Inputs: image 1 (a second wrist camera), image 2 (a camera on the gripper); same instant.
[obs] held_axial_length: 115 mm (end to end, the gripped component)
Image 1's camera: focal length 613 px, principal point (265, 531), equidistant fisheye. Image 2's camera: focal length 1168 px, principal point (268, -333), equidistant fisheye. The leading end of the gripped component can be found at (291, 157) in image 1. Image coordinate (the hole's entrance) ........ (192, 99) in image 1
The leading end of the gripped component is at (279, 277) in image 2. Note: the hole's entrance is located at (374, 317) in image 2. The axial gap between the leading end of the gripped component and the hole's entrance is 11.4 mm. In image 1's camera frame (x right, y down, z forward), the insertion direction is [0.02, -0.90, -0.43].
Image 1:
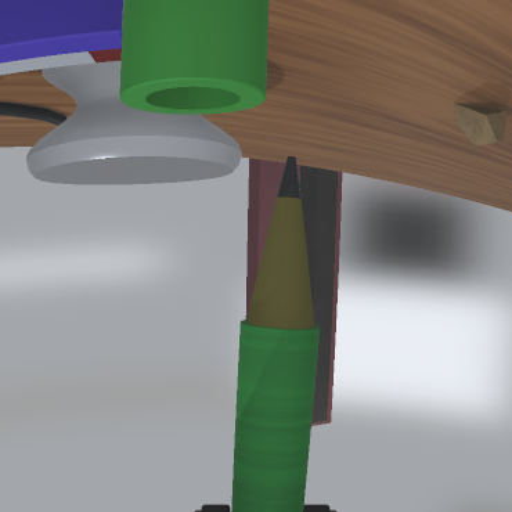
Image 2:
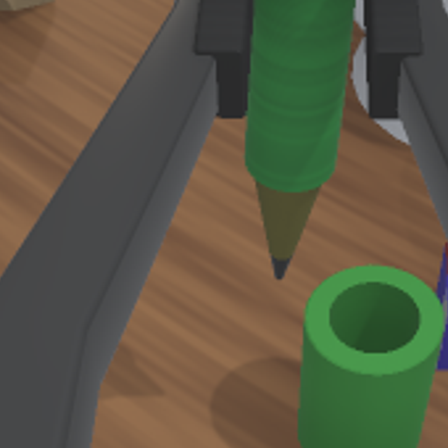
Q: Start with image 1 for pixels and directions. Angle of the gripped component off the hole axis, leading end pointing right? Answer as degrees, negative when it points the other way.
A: 2
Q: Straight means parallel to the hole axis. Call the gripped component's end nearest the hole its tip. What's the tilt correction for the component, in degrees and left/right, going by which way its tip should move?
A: 2° left
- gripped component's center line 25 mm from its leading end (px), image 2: (287, 189)
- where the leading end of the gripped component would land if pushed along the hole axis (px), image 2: (278, 311)
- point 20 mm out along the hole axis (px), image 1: (190, 198)
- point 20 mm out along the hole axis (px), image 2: (382, 255)
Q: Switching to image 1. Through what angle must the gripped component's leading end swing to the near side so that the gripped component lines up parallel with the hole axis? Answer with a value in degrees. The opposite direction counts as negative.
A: -1
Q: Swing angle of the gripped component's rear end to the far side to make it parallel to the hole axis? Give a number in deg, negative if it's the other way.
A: -1
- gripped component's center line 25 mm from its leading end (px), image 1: (283, 284)
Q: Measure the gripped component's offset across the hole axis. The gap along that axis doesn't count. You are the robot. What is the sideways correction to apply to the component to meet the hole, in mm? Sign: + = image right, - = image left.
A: -18.5 mm
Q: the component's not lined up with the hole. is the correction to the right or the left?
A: to the left
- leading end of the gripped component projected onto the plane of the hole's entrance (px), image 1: (293, 100)
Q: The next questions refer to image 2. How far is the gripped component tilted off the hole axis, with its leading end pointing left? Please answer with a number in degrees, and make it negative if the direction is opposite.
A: 2
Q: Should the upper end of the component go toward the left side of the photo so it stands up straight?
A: Yes
